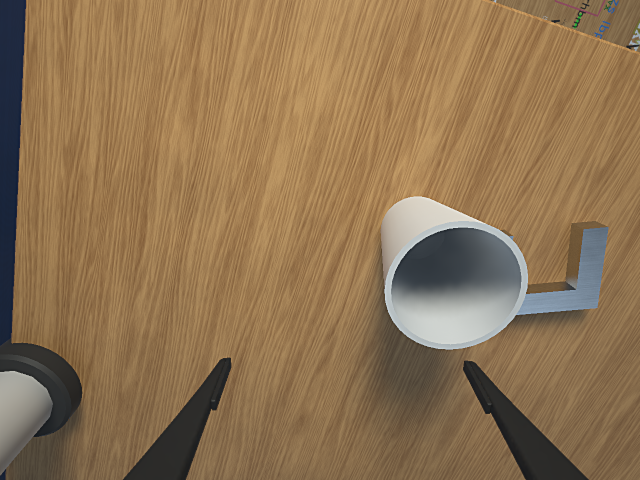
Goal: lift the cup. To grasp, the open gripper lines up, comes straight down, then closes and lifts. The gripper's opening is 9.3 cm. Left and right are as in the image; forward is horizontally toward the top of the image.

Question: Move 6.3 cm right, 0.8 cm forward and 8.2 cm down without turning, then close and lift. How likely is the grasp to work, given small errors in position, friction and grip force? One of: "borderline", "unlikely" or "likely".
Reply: likely
